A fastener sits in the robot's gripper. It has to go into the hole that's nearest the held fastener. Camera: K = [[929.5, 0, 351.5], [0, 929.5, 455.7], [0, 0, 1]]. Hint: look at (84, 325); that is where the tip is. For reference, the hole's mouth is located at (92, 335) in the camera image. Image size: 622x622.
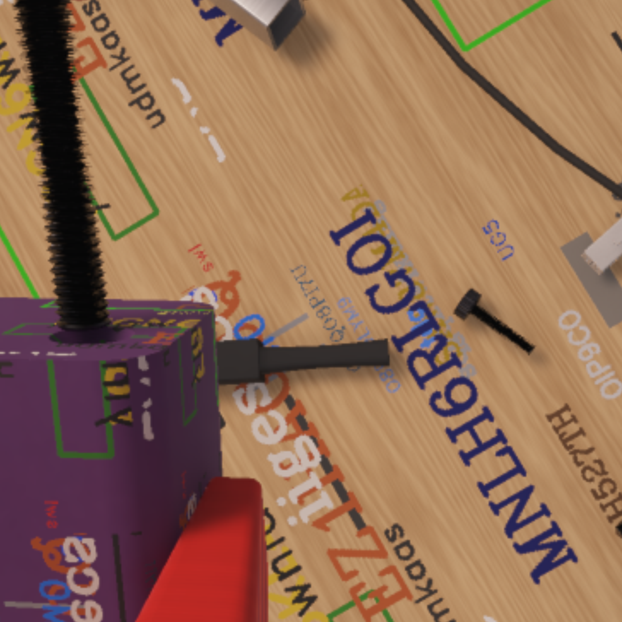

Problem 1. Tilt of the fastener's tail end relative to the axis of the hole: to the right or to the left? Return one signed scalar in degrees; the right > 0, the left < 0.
-2
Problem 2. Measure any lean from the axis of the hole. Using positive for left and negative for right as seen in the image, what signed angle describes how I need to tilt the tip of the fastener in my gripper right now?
2°
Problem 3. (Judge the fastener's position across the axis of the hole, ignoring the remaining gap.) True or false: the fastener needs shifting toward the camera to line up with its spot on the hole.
True
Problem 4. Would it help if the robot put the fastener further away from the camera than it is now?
No
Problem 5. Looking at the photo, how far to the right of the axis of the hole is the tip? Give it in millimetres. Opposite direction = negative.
-0.6
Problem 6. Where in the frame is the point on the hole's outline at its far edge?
(91, 329)
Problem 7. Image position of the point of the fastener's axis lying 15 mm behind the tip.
(62, 156)
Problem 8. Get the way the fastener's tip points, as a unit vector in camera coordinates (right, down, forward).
[0.03, 0.94, 0.35]
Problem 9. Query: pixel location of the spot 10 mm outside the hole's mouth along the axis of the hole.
(81, 221)
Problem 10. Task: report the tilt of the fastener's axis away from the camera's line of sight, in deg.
79
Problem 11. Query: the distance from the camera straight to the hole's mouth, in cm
8.8 cm
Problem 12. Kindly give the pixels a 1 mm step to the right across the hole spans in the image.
11.5
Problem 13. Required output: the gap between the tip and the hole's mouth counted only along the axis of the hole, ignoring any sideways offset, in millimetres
0.2
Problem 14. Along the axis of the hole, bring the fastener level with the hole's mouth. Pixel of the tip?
(85, 327)
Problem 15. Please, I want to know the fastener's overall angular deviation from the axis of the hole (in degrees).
2
